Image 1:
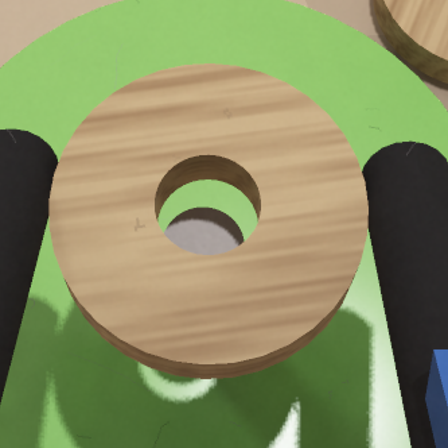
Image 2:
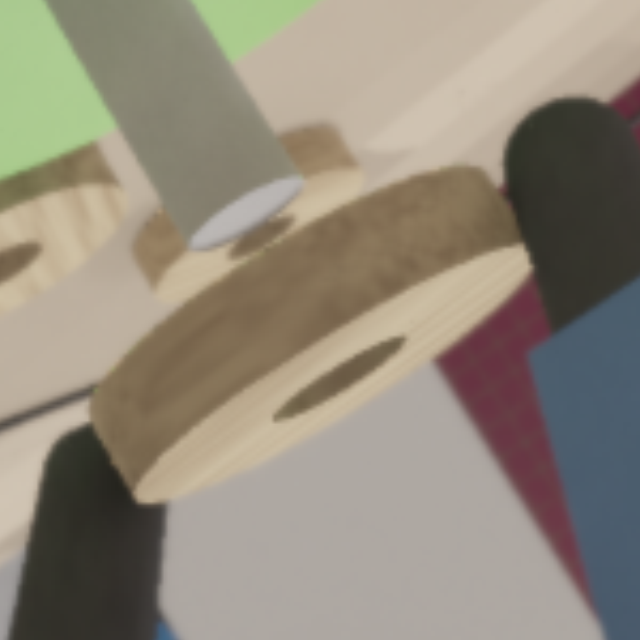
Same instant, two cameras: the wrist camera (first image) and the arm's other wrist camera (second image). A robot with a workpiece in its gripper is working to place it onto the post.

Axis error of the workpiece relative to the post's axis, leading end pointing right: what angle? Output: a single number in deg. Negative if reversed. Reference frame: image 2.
-1
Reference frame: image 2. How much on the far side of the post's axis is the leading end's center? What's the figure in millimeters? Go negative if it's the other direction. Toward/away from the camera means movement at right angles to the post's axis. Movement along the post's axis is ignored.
0
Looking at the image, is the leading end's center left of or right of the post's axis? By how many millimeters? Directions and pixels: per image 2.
left, 1 mm
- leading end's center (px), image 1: (207,226)
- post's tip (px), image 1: (203,246)
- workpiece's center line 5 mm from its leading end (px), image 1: (207,211)
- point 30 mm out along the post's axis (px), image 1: (204,149)
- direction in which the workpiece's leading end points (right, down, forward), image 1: [0.04, 0.45, 0.89]
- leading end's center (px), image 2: (289,298)
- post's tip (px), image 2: (247,215)
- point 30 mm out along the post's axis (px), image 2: (447,542)
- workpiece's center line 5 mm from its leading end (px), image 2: (323,352)
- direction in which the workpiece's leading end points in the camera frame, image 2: [-0.52, -0.80, 0.31]
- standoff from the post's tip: 7 mm
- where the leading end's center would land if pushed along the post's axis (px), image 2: (241,219)
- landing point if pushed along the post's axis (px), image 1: (207,246)
